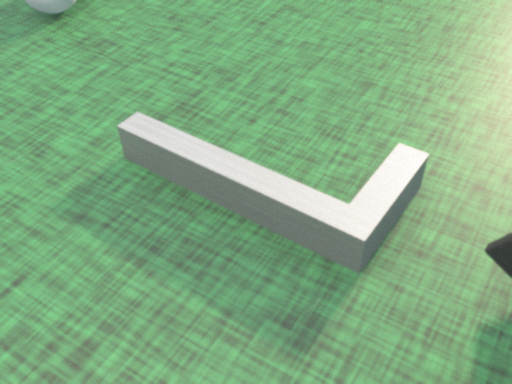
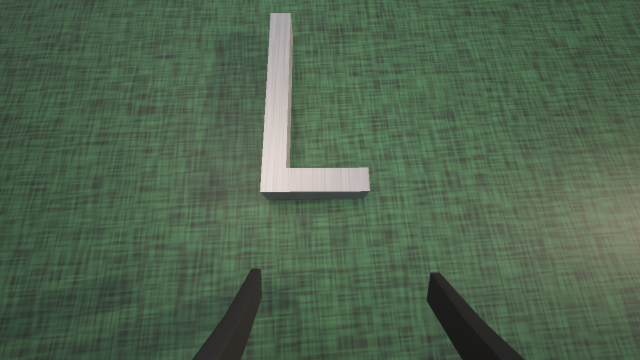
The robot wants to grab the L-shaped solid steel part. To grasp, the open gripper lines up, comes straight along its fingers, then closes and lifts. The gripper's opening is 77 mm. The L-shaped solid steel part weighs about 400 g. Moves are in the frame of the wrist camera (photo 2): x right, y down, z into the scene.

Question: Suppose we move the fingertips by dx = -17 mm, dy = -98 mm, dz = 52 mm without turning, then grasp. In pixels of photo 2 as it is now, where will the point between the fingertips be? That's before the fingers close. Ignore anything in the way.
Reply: (311, 106)

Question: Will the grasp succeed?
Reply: Yes

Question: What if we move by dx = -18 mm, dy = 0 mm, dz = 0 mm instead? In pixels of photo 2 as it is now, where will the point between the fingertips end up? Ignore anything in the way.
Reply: (306, 285)

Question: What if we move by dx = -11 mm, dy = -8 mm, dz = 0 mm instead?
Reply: (322, 268)

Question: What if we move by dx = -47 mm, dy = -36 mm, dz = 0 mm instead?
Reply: (242, 207)

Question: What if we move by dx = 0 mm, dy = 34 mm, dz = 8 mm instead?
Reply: (343, 347)
